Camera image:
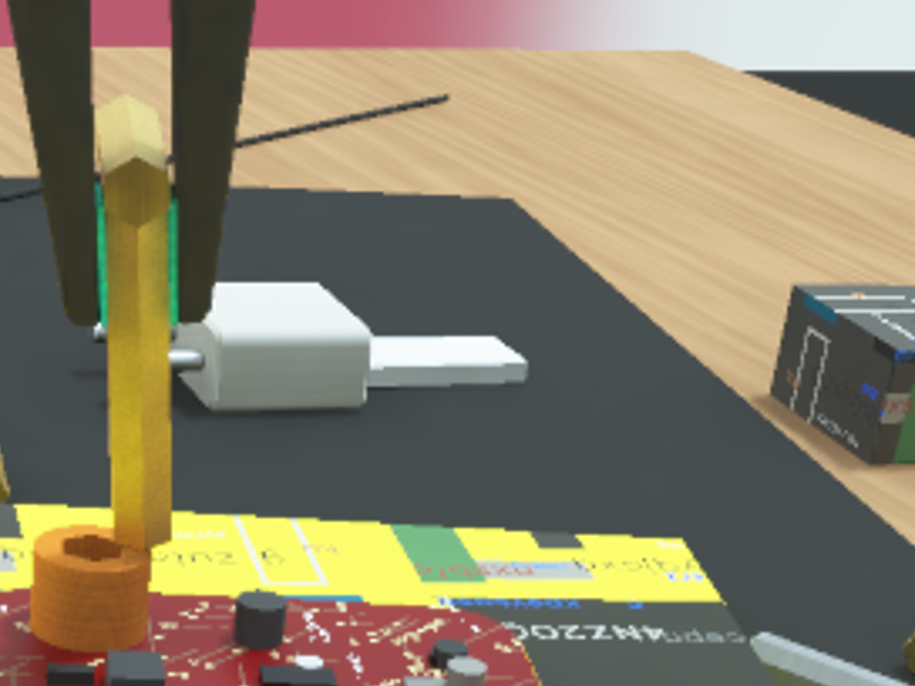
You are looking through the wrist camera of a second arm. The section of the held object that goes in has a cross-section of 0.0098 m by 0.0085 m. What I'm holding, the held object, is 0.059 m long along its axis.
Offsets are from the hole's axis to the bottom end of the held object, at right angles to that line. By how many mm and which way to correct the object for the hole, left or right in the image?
7.1 mm left

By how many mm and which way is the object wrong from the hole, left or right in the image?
7.1 mm right

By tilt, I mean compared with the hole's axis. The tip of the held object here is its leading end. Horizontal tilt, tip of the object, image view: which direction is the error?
Right

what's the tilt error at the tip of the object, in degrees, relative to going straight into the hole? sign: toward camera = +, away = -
-7°
